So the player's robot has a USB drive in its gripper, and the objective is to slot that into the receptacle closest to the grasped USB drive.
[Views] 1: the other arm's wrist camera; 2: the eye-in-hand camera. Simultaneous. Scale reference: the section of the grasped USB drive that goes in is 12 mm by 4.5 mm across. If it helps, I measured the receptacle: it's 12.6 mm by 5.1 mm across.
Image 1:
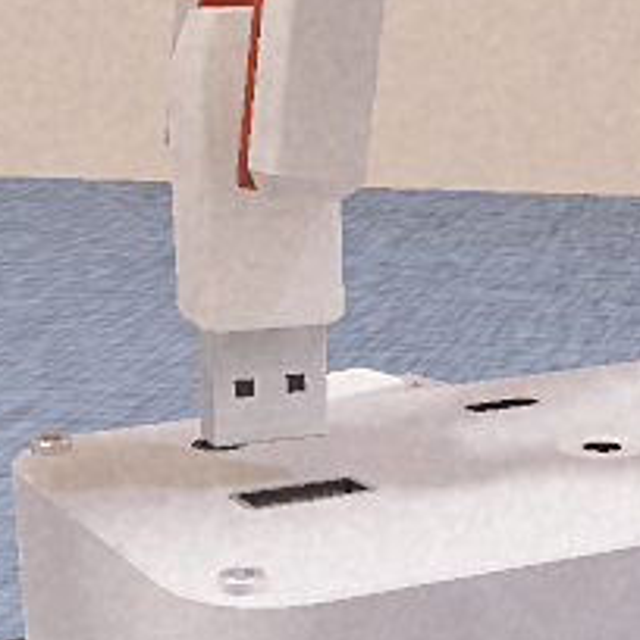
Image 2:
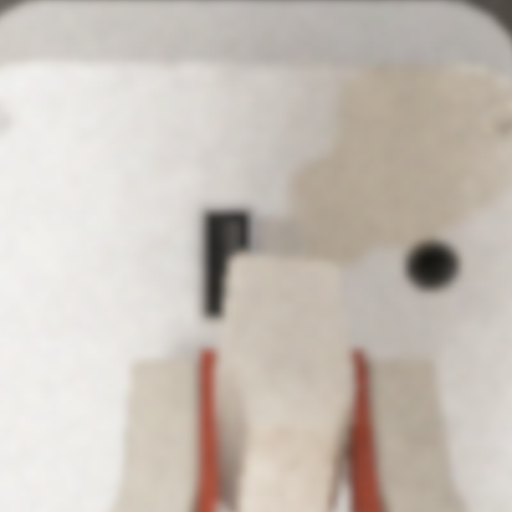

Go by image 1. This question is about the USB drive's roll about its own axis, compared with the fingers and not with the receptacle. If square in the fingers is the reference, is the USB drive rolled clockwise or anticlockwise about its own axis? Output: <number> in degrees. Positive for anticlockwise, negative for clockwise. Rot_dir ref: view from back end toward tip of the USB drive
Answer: -6
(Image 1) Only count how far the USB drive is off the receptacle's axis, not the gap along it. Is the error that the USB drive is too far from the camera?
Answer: Yes
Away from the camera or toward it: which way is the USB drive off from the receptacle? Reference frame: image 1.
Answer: away
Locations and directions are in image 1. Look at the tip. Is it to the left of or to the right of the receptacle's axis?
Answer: left
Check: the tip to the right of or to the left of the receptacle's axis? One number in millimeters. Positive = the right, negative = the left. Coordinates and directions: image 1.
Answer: -4
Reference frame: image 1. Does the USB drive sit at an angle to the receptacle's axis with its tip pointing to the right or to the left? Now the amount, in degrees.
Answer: 0 degrees
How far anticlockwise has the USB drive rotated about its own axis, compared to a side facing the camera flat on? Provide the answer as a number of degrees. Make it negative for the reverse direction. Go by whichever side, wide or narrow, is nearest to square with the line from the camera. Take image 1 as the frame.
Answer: 17
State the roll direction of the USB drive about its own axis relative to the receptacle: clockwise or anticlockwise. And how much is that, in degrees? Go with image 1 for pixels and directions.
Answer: clockwise, 6 degrees
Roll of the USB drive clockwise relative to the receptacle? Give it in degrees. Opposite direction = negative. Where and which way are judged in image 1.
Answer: 6
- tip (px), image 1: (265, 436)
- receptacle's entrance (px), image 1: (302, 492)
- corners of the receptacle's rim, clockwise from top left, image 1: (234, 495), (349, 477), (371, 490), (254, 508)
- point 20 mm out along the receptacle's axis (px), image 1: (296, 292)
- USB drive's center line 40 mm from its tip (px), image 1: (249, 21)
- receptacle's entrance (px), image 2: (226, 265)
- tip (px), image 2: (275, 270)
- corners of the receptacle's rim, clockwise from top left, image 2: (201, 210), (250, 210), (250, 319), (202, 319)
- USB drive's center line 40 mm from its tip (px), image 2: (287, 471)
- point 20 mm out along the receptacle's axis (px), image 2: (226, 353)
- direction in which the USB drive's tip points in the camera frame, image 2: [0.00, -0.39, 0.92]
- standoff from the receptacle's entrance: 5 mm
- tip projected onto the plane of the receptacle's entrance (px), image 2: (273, 250)
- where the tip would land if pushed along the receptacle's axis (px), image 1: (267, 482)
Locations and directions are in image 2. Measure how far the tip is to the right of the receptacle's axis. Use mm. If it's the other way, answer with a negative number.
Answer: 5
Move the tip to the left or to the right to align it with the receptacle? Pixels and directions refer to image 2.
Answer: left
